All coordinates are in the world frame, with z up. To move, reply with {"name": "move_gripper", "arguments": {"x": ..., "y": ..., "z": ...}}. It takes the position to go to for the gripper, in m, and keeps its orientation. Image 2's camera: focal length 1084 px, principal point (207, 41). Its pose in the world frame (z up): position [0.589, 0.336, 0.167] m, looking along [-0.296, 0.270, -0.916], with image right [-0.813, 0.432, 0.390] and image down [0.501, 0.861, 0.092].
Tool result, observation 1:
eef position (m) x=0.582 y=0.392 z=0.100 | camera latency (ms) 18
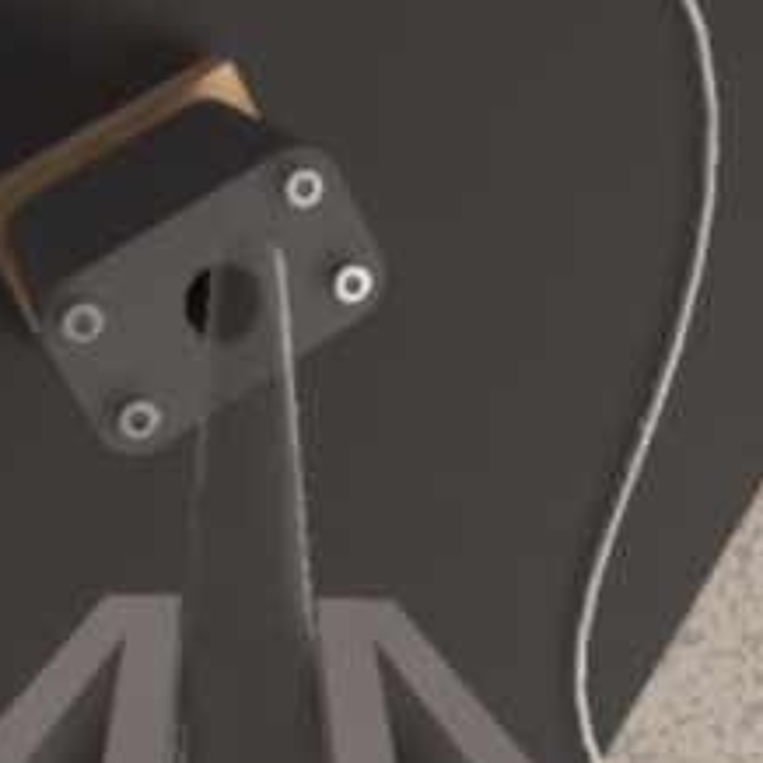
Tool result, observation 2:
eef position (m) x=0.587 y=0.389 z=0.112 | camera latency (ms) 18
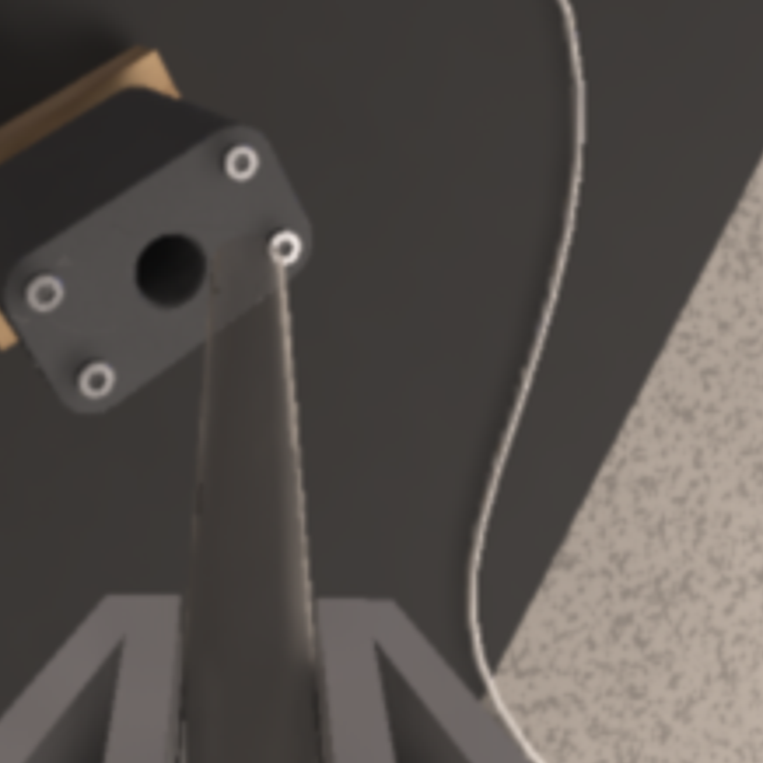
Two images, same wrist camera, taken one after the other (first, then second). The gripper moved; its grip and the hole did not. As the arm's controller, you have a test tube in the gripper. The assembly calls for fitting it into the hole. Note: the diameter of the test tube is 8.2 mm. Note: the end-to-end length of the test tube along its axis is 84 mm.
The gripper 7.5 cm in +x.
{"name": "move_gripper", "arguments": {"x": 0.662, "y": 0.389, "z": 0.112}}
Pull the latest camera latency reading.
18 ms
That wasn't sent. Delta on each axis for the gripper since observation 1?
x=0.005 y=-0.003 z=0.012
